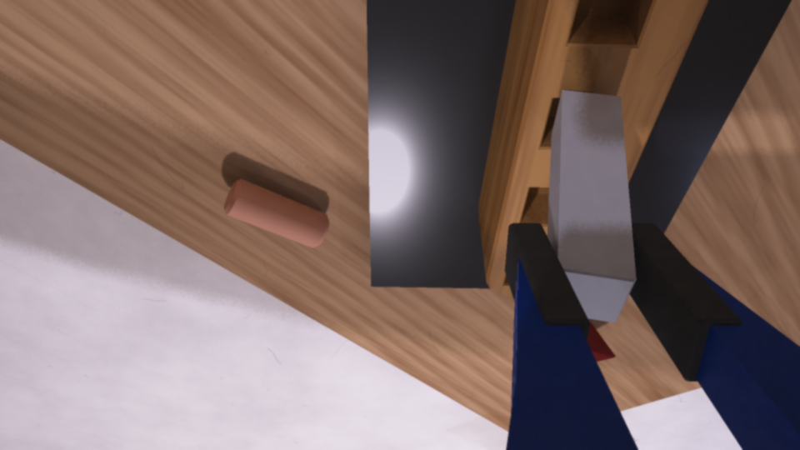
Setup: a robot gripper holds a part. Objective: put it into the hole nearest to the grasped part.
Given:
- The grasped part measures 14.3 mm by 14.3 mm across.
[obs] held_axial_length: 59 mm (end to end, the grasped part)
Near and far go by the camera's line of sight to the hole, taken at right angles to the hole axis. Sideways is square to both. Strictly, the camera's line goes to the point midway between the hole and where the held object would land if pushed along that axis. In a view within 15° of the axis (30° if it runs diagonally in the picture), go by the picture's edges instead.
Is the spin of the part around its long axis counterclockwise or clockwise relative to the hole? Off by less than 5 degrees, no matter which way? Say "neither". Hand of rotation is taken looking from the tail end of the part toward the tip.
neither
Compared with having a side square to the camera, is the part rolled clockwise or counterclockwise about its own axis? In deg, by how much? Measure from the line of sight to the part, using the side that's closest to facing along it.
clockwise, 13 degrees
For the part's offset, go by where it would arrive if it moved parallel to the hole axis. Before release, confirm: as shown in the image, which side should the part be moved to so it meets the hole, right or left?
Left
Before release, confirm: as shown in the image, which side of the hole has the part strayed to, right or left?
Right
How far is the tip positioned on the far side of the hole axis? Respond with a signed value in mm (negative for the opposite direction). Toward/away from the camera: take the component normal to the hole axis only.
-4.8
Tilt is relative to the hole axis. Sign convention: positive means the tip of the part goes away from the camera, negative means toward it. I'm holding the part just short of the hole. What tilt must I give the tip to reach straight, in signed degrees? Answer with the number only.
-6
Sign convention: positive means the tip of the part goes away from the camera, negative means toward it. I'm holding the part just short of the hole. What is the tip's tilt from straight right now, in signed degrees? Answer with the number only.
6
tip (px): (584, 115)
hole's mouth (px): (577, 125)
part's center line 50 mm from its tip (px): (587, 263)
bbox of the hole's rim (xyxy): [540, 99, 617, 149]
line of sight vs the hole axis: 42 degrees
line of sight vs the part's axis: 37 degrees
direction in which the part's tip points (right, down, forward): [0.19, -0.72, 0.66]
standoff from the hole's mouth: 2.7 mm
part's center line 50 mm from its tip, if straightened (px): (634, 269)
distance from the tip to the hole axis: 5.4 mm
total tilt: 11 degrees
